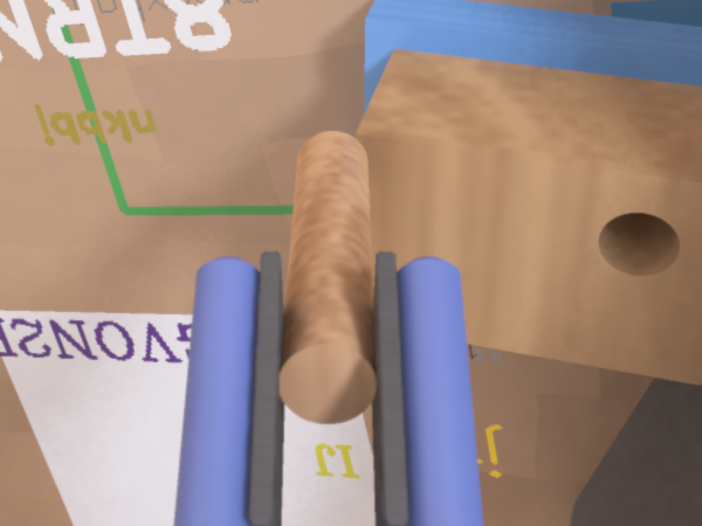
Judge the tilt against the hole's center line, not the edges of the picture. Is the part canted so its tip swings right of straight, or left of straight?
Left
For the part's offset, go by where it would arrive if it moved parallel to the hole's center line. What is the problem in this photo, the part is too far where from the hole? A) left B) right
A
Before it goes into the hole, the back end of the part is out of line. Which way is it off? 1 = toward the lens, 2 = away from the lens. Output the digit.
1
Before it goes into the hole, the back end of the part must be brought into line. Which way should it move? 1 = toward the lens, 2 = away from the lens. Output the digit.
2
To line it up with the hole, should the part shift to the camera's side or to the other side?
the other side
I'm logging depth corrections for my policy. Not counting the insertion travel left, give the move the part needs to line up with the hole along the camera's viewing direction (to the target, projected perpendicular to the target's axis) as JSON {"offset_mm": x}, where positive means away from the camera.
{"offset_mm": 2.0}
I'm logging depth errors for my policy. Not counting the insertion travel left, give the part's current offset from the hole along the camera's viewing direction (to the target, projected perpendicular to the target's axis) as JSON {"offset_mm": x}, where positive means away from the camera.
{"offset_mm": -2.0}
